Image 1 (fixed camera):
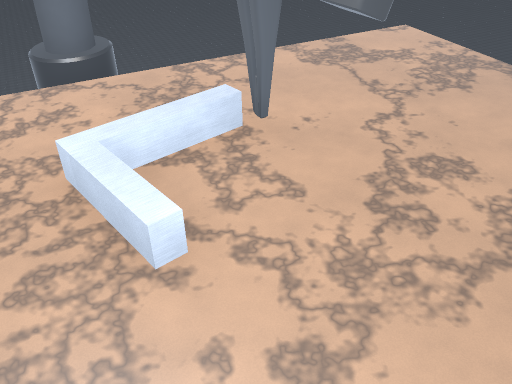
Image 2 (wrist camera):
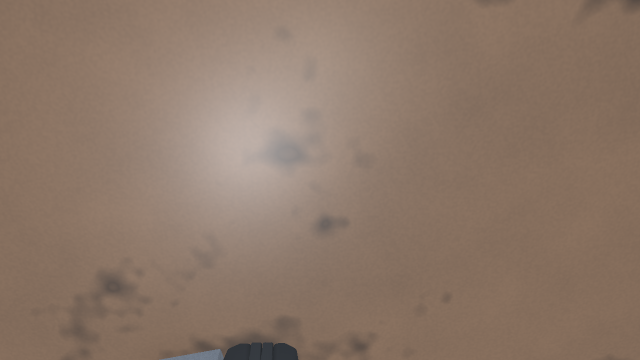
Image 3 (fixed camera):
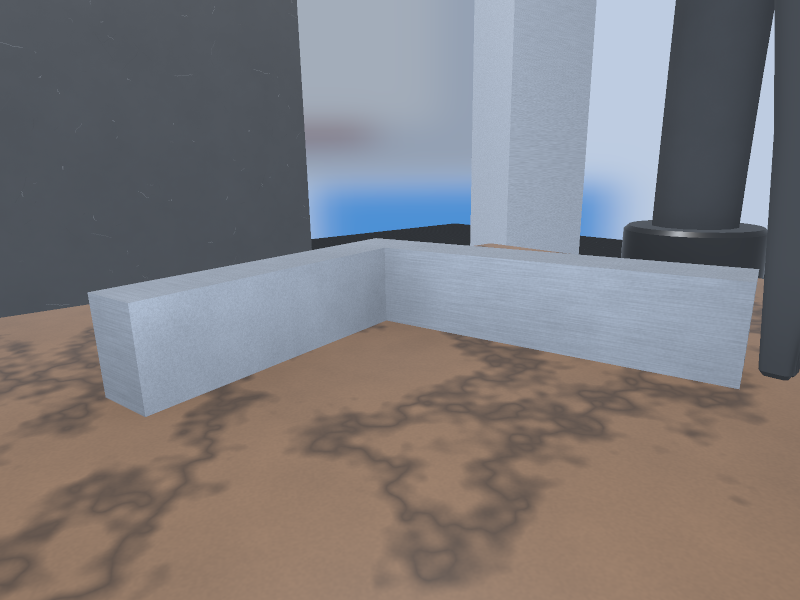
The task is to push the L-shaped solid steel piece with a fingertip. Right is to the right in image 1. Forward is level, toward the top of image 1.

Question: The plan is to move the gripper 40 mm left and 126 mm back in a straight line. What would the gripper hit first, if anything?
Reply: Nothing
